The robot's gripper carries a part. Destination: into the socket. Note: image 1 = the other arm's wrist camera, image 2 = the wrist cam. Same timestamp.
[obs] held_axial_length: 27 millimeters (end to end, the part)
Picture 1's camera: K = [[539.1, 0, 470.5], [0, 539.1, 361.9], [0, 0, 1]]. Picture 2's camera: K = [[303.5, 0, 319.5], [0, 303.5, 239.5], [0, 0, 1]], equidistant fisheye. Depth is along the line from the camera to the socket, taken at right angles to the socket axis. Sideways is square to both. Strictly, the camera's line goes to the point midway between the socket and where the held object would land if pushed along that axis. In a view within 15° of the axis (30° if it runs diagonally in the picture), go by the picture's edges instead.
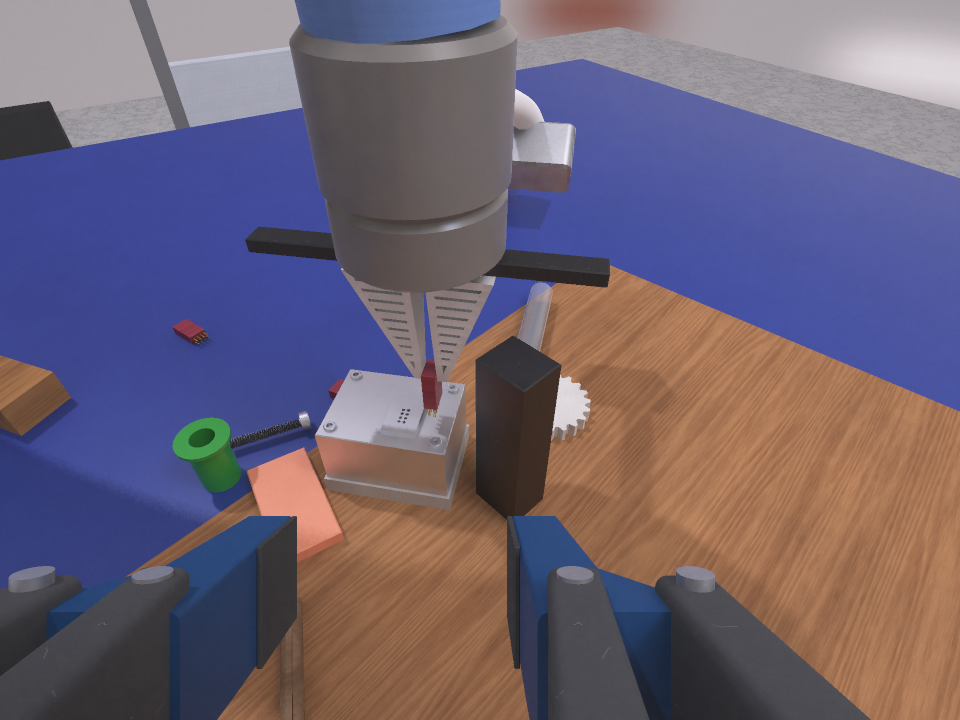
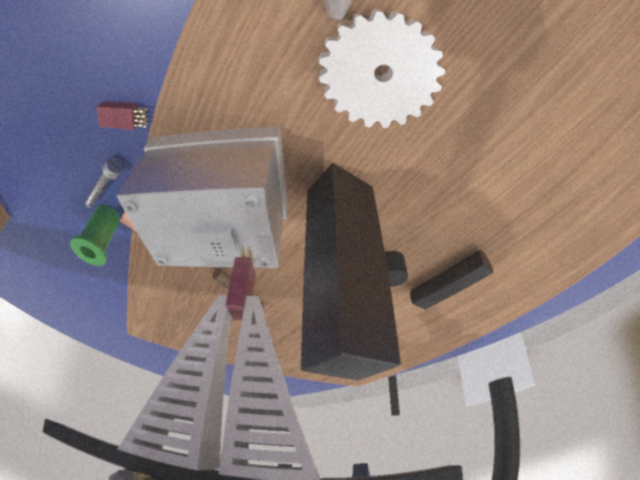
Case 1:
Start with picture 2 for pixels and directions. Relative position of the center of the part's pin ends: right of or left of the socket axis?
right

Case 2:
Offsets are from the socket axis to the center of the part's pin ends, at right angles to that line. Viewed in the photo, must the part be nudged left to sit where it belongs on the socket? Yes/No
Yes

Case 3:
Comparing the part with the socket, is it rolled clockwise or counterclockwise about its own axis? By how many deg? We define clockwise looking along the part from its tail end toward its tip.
0.0°

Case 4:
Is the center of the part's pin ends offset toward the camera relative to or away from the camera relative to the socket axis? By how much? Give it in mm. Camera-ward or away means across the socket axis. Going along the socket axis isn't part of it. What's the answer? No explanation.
toward, 8 mm

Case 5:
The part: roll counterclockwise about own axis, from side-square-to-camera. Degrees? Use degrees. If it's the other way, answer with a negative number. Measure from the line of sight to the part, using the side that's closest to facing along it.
17.1

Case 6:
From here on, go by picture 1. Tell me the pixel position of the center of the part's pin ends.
(434, 410)

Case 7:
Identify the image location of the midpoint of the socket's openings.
(403, 415)

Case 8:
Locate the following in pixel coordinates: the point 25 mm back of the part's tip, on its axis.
(430, 371)

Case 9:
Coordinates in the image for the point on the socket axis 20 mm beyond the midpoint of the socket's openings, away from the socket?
(399, 385)

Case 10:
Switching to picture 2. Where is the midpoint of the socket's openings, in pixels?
(217, 249)

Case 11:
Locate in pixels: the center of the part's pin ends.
(248, 252)

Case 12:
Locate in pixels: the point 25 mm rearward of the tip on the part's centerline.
(238, 309)

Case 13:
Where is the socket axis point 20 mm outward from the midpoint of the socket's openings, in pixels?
(207, 291)

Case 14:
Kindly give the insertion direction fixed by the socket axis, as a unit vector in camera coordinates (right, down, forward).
[0.00, -0.76, 0.65]

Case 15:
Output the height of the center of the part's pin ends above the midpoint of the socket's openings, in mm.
4 mm

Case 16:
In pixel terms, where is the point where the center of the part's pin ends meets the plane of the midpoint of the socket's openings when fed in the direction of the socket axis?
(249, 245)

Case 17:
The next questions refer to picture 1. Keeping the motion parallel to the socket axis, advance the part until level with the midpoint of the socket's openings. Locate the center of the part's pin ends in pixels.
(434, 415)
